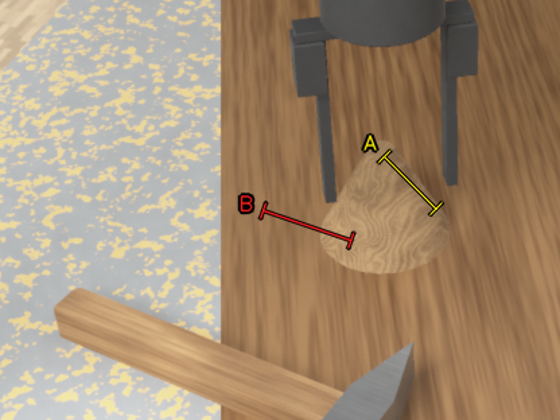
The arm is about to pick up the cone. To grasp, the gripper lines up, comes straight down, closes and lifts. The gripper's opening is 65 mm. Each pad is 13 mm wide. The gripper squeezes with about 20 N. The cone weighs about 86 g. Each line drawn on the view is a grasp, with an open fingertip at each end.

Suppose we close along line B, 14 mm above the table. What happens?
A finger hits the cone on the way in.
